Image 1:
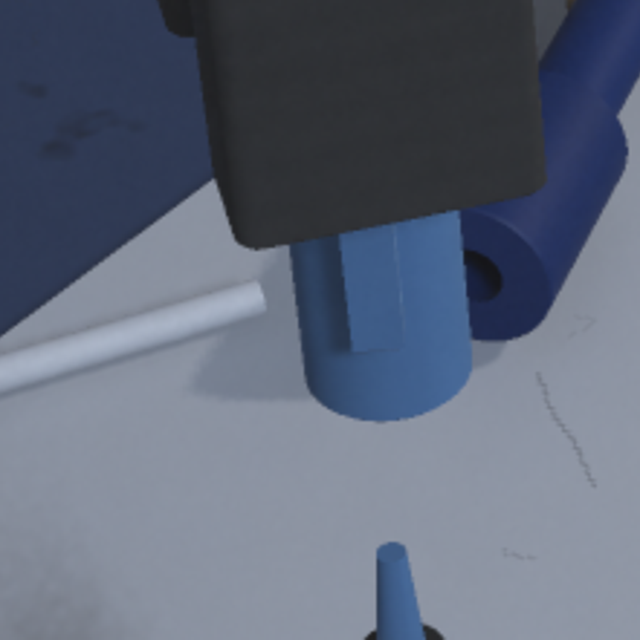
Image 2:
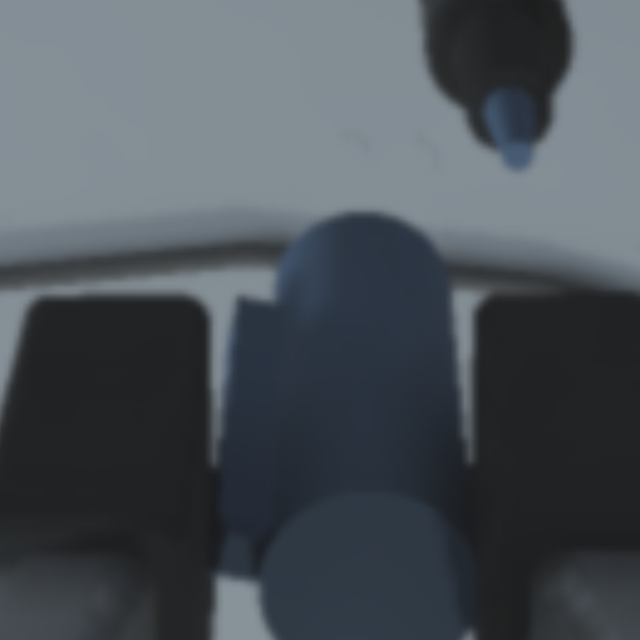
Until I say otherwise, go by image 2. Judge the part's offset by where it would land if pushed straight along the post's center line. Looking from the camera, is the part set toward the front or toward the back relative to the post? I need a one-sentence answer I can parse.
It is set toward the front.
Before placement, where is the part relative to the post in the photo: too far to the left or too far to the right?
It's too far to the left.
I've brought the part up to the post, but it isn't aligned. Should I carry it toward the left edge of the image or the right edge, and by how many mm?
The right edge, 10.0 mm
